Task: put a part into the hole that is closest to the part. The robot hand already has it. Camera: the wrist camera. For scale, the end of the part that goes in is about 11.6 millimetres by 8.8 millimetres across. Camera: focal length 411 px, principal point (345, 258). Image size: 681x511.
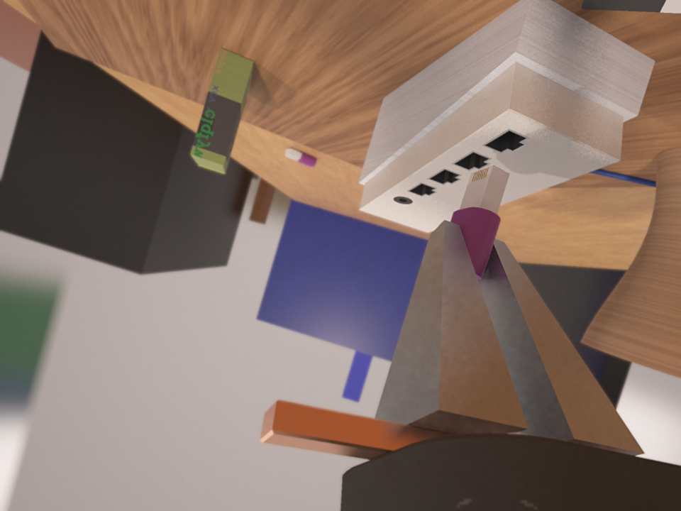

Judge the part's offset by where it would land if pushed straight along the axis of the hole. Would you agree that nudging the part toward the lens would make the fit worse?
Yes
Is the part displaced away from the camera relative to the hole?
No
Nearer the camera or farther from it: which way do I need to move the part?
Farther from it.
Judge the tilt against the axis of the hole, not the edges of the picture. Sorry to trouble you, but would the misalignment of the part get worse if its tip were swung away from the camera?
No
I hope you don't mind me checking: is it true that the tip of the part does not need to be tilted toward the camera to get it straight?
Yes
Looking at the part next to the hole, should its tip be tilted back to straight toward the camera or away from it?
Its tip should be tilted back away from the camera.
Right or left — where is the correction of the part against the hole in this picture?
Right
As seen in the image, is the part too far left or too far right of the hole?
Too far left
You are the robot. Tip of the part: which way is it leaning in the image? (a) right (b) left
a
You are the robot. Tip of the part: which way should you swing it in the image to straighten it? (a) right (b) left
b
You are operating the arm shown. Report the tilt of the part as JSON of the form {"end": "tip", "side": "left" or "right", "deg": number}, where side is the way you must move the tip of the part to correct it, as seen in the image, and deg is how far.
{"end": "tip", "side": "left", "deg": 9}
